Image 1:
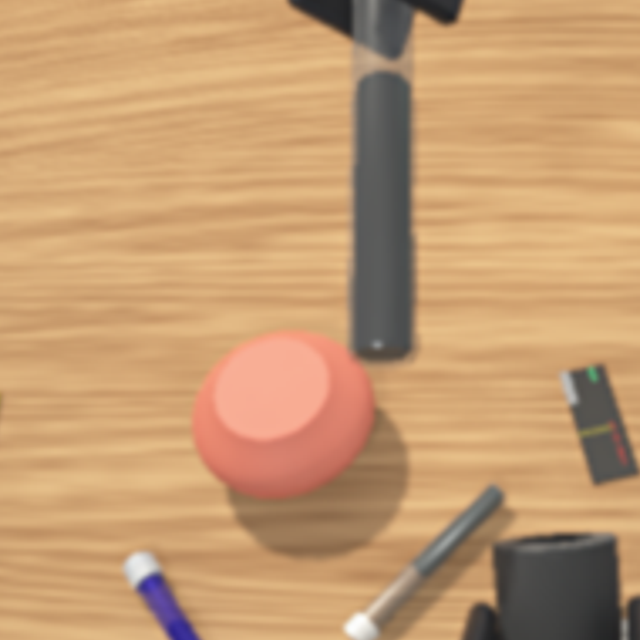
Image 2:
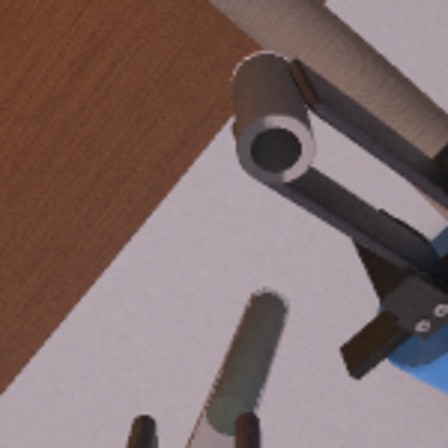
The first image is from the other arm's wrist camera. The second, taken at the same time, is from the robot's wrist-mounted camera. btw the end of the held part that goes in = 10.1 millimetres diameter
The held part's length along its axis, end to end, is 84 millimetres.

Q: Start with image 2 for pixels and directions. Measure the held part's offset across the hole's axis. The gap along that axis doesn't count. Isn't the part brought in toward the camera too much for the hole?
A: No
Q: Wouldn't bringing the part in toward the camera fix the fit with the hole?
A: Yes
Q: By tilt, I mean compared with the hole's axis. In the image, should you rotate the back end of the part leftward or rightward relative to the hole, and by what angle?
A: Rightward, 11°
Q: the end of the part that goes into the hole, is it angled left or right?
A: right
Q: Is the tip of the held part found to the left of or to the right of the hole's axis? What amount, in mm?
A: Left, 5.8 mm
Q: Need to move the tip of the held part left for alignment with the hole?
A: No
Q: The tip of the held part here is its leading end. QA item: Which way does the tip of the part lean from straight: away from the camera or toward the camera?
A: The tip leans 13° away from the camera.
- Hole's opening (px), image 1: [554, 539]
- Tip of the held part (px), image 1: [382, 358]
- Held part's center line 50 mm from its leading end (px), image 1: [383, 69]
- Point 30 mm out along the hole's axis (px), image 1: [538, 341]
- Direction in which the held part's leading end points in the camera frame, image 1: [0.03, 0.96, -0.28]
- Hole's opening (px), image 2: [276, 150]
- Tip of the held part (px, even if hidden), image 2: [269, 306]
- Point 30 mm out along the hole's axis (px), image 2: [285, 216]
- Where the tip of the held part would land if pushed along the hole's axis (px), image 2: [263, 238]
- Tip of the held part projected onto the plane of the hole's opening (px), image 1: [399, 560]
